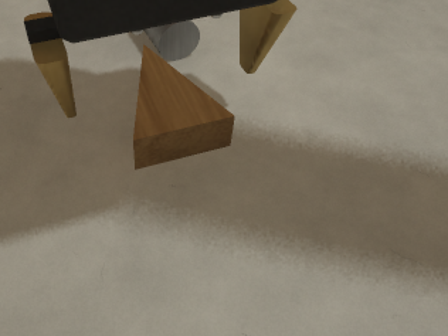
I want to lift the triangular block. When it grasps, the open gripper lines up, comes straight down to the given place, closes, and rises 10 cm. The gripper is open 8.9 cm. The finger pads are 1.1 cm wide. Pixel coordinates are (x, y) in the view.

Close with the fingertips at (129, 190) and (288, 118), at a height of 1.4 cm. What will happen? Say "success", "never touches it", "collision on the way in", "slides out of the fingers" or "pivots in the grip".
never touches it
